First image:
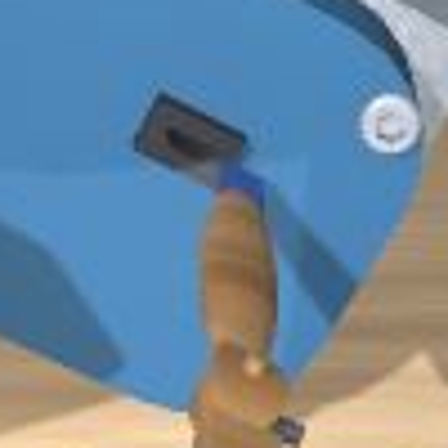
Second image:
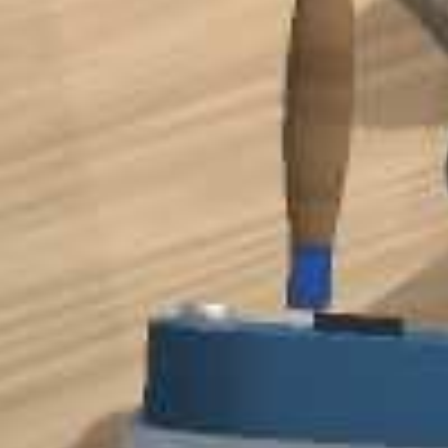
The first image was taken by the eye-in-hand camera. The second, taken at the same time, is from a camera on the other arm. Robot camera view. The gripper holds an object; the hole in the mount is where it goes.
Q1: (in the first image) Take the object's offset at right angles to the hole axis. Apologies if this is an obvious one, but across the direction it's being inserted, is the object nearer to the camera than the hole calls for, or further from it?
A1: further

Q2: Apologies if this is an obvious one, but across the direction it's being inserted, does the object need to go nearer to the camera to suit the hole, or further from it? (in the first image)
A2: nearer

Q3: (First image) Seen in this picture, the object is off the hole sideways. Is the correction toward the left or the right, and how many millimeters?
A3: Toward the left, 4 mm

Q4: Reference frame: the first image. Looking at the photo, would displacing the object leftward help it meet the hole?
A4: Yes
